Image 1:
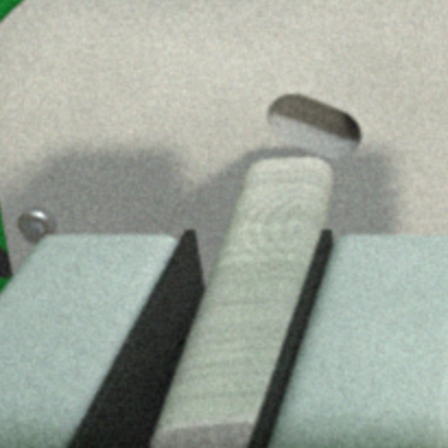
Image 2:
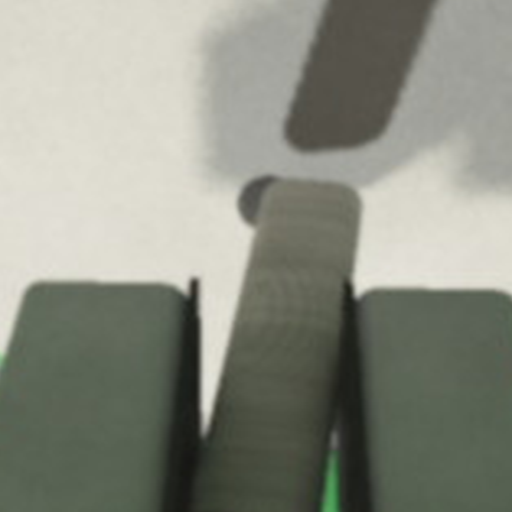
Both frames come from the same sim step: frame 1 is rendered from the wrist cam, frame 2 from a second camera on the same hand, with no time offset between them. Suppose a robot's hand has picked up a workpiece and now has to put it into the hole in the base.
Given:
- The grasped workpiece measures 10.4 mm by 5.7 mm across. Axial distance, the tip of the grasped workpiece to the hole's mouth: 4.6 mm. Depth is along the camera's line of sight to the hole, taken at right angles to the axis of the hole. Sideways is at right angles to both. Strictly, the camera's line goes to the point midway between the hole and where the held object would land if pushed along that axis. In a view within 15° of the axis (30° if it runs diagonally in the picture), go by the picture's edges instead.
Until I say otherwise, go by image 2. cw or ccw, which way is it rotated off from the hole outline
ccw

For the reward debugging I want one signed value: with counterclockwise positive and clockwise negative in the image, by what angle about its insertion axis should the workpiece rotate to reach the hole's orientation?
-26°

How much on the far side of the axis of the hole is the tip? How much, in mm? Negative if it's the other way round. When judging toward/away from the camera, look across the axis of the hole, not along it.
-4

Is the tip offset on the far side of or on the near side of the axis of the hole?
Near side

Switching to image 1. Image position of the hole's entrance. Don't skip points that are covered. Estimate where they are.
x=314, y=126

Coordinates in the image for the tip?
x=290, y=177

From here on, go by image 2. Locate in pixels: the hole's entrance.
x=289, y=213

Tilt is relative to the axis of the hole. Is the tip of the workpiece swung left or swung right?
It's swung right.

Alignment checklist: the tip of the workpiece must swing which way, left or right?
left

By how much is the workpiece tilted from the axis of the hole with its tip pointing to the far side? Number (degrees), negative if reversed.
-5

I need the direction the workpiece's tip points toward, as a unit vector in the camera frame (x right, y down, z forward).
[0.11, -0.63, 0.77]

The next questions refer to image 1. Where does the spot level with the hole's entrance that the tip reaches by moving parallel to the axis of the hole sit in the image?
x=299, y=156

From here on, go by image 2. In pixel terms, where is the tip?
x=313, y=200

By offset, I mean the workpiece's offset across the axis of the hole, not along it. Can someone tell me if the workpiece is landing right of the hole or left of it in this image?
It's landing right of it.

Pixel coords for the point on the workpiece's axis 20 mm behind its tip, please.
x=288, y=330

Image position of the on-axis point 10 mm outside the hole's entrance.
x=289, y=264

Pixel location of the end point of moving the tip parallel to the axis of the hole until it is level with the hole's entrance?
x=312, y=178

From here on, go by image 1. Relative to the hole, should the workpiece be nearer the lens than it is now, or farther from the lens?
Nearer

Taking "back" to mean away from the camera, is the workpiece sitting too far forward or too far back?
too far back

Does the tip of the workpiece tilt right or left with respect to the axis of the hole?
Left
